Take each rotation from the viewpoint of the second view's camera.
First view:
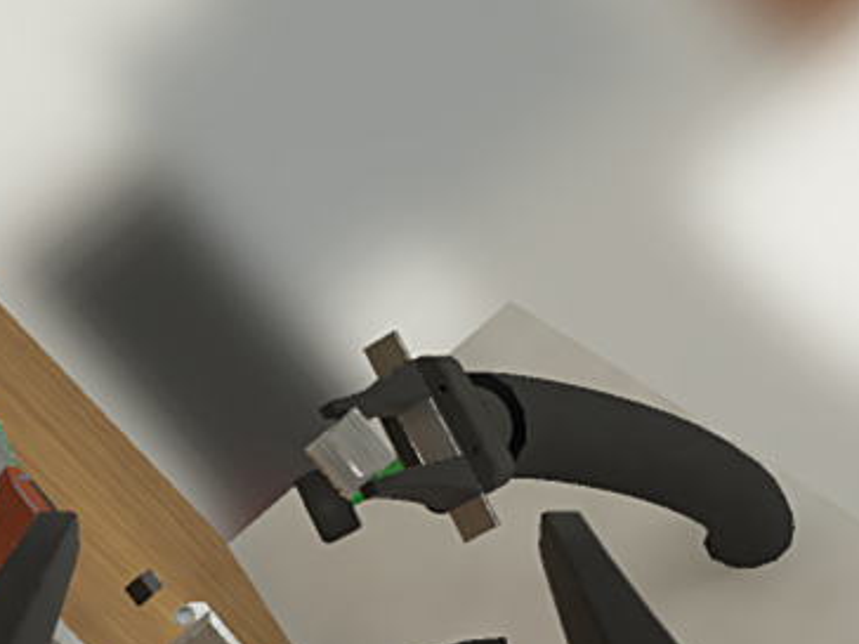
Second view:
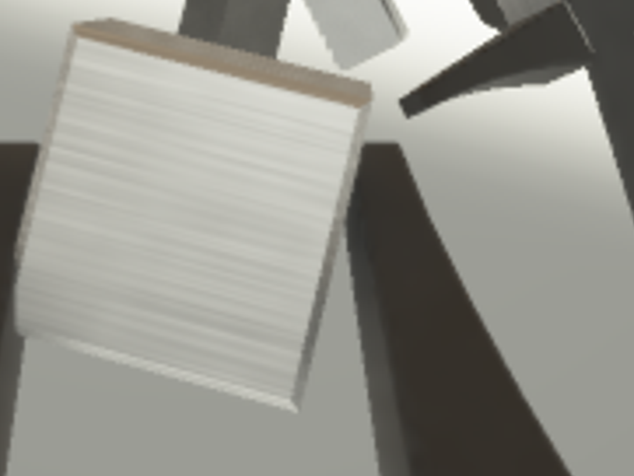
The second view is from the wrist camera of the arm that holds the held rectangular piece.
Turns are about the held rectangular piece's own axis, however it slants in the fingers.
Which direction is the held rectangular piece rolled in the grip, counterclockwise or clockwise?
clockwise
